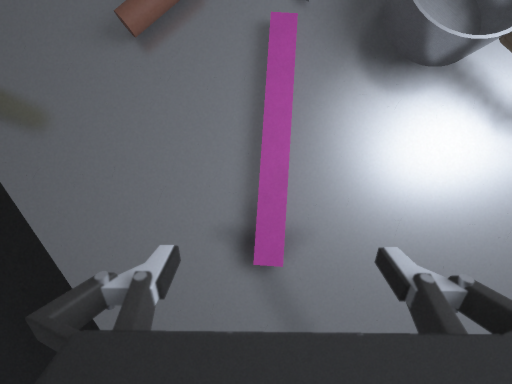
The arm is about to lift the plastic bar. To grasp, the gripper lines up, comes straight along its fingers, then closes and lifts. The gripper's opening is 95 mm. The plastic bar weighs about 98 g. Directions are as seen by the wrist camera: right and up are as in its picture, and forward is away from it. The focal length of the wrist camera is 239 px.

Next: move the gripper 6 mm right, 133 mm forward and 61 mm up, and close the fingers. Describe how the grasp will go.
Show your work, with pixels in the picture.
Open fingertips: (226, 162) and (317, 162)
Their height above the table: 10 mm
Way in: clear.
The fingers overlap it by 6 mm from their tips.
Width at the pads: 29 mm
Once gripped, the pads press on it about 5° from head-on.
Weight: about 98 g
Center of mass: (276, 135)
The pads can hold that.
Answer: It's held firmly, and lifts cleanly.

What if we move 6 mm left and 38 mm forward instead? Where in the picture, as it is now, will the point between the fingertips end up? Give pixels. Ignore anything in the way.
(263, 238)
